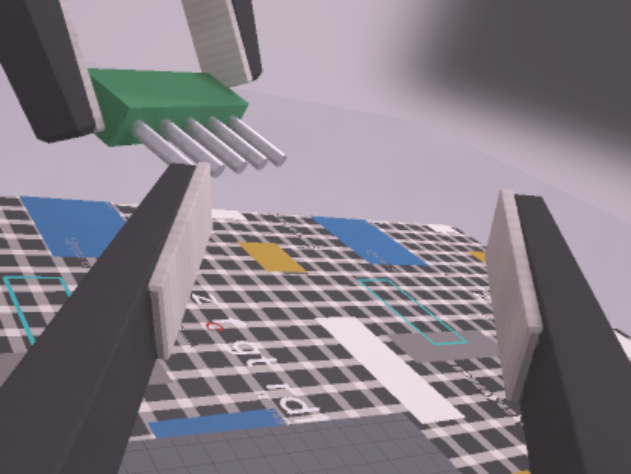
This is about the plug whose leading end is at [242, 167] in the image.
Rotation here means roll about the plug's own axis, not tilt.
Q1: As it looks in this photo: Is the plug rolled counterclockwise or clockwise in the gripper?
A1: clockwise

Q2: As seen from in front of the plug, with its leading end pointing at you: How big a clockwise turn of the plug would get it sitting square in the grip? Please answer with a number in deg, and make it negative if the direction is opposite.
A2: -15

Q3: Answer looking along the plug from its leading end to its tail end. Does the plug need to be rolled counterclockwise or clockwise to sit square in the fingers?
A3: counterclockwise

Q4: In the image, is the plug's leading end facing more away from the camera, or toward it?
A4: toward

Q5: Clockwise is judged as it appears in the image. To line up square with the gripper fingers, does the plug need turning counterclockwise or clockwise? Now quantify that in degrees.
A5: counterclockwise, 15°
